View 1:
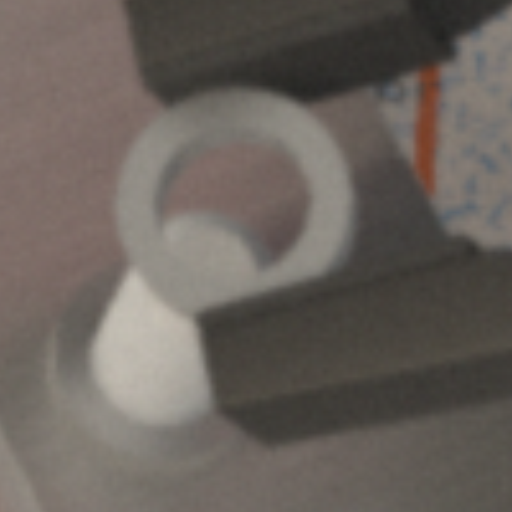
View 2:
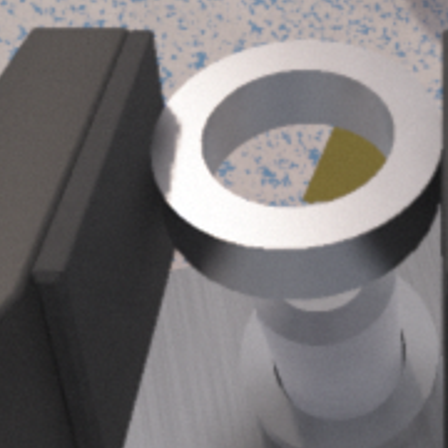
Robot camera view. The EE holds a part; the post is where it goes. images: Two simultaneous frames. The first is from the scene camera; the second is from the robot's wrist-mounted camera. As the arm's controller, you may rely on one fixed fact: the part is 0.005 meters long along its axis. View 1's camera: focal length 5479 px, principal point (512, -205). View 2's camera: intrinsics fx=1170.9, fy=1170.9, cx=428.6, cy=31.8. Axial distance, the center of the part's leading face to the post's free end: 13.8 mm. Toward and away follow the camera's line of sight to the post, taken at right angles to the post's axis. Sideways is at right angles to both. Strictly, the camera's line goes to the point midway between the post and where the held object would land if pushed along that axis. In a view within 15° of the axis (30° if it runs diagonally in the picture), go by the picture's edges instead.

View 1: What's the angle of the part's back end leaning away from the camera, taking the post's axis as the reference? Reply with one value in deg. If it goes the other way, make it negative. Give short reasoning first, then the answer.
Leading end at (240, 218)
10 mm back along its center line: (225, 185)
If it were straight, that would be at (263, 178)
The difference has a component of 23.1 px closer to the camera
At about 11.82 px/mm, that's 23.1 / 11.82 = 2.0 mm
Its back end leans asin(2.0 / 10) = 12° that way, so its leading end points farther from the camera
So: -12
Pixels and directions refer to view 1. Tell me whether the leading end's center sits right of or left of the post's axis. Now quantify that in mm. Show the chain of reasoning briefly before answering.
Leading end at (240, 218), post at (209, 271)
Gap along the axis ≈ 13.8 mm
Pushed straight on, it lands at (210, 271)
Its miss has a component of 0.9 px right
Scale that way ≈ 12.08 px/mm
Offset = 0.9 / 12.08 = 0.1 mm
So: right, 0.1 mm
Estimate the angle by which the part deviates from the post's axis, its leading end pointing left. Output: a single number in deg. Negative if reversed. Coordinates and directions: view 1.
-14
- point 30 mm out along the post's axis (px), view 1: (277, 152)
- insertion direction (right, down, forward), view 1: [-0.22, 0.39, 0.89]
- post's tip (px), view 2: (319, 262)
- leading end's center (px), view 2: (303, 189)
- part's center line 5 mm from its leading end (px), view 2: (298, 137)
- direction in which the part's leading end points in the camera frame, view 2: [0.00, 0.76, 0.65]
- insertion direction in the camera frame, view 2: [0.00, 0.53, 0.85]
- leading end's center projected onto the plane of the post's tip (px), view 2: (319, 263)
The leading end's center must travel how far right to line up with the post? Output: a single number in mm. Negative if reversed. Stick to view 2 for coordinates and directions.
0.0
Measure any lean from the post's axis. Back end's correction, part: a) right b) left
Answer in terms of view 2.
b
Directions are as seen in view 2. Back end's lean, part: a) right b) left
a
